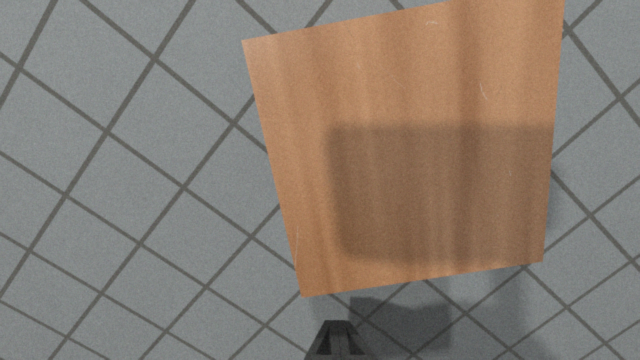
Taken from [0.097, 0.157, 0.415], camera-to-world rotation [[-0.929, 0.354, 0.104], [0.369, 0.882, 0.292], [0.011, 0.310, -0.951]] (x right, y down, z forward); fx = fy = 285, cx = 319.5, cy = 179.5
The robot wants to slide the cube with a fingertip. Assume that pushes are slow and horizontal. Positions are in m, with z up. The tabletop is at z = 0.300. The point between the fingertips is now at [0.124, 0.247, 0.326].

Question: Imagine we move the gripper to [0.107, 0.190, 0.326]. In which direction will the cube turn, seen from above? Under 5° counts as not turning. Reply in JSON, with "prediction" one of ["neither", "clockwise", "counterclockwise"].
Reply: {"prediction": "clockwise"}

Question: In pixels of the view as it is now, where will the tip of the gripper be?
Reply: [324, 194]

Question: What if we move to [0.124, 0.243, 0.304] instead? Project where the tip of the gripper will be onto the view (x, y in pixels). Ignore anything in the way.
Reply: [329, 289]

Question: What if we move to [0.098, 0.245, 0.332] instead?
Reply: [404, 322]

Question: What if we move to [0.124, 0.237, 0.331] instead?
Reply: [327, 326]
